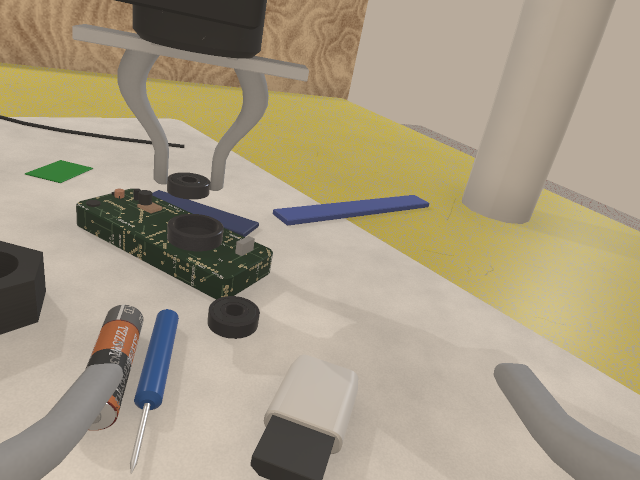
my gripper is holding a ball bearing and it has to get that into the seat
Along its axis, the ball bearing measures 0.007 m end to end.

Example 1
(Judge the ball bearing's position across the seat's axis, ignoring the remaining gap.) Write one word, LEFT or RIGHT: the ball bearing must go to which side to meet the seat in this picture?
RIGHT

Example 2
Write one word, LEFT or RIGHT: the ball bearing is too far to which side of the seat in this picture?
LEFT

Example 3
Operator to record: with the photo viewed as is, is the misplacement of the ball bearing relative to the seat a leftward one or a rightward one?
Leftward

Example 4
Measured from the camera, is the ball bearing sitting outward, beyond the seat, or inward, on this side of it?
Outward
